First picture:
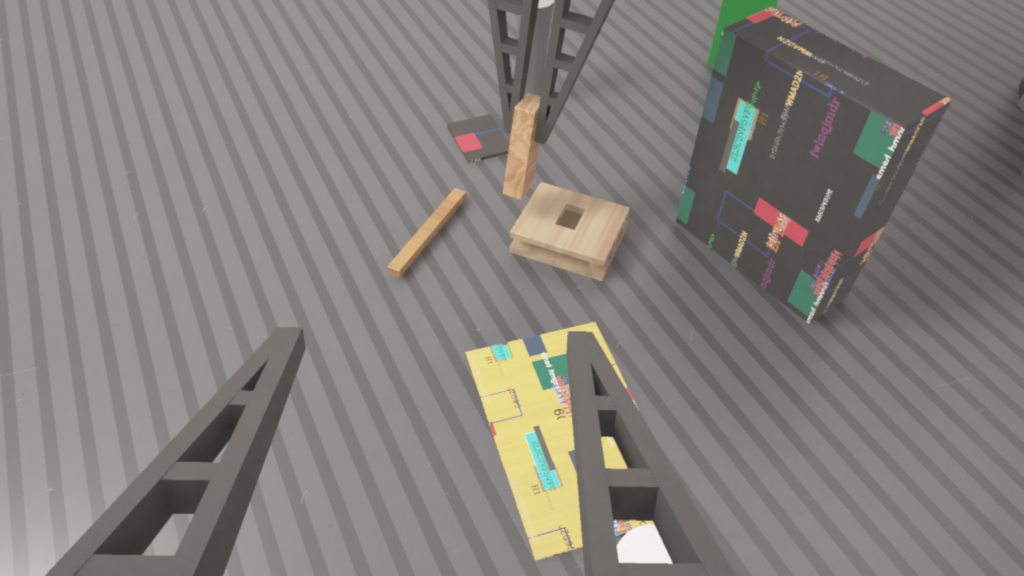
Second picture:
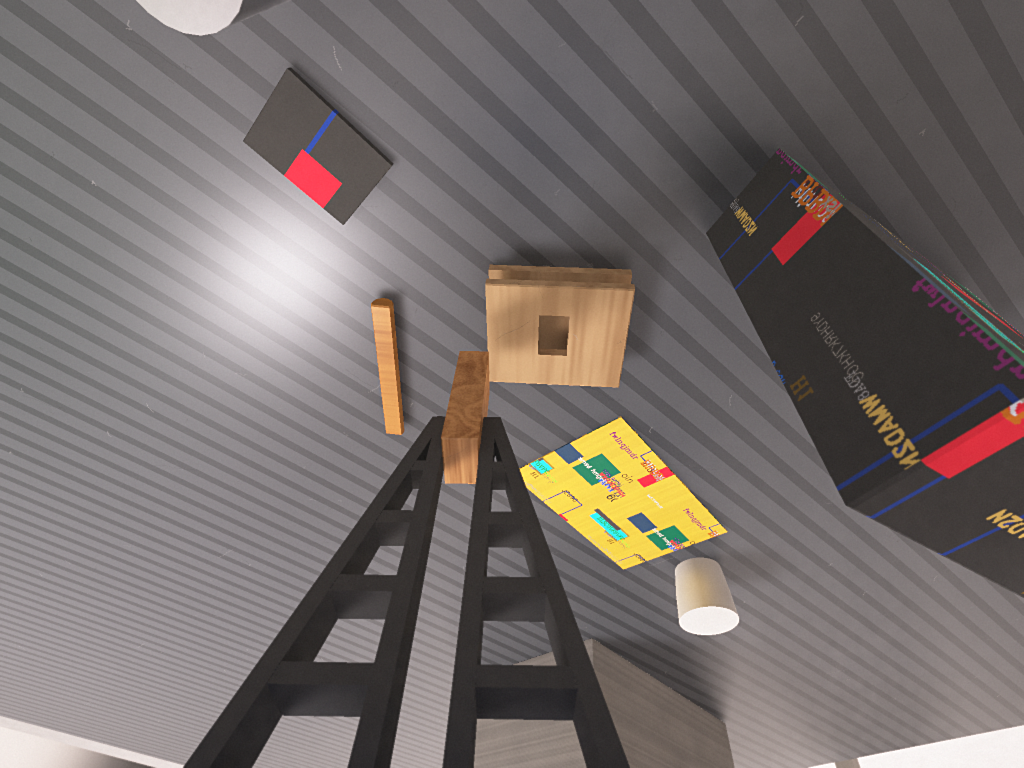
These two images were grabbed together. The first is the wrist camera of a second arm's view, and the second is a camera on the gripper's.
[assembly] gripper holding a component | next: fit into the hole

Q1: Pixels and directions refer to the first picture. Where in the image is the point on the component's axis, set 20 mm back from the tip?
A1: (524, 149)

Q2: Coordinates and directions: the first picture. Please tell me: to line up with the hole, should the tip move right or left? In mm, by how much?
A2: 23.3 mm right

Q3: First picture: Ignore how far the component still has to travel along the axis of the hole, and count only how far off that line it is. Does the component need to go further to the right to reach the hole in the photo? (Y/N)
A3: Y

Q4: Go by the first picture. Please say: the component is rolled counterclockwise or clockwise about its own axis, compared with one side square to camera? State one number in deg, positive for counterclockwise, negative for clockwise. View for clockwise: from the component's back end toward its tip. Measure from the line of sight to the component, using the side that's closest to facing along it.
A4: -17

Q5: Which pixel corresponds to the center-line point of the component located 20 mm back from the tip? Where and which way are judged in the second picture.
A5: (469, 409)

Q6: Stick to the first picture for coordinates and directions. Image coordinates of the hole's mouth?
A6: (570, 216)

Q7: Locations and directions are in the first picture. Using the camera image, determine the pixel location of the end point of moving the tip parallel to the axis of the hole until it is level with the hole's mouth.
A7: (517, 210)

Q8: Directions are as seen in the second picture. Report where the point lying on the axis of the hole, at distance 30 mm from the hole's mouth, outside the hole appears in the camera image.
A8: (551, 400)

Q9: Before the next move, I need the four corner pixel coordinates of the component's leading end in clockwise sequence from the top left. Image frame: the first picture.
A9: (514, 178), (532, 184), (521, 200), (502, 194)

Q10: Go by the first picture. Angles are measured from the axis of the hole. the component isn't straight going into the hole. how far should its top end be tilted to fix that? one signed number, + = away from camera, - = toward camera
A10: -6°

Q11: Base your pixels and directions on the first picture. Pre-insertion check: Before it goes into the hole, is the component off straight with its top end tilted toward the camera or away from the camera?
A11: Its top end is tilted 6° away from the camera.

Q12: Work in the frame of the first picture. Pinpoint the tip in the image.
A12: (517, 189)

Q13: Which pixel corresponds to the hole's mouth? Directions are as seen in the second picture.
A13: (553, 336)

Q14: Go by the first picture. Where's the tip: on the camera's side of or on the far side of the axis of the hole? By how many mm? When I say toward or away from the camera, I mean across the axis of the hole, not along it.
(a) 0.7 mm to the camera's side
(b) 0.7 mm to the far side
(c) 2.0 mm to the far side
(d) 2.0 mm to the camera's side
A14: c

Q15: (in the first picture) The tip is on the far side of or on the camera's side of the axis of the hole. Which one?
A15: far side

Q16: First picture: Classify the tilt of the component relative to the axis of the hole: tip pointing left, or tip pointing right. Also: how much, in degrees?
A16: 5 deg left

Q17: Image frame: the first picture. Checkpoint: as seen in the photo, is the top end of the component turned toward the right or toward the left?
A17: right

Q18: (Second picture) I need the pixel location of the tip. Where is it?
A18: (475, 371)

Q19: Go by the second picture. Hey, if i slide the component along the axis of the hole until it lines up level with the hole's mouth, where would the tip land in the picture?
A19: (480, 347)
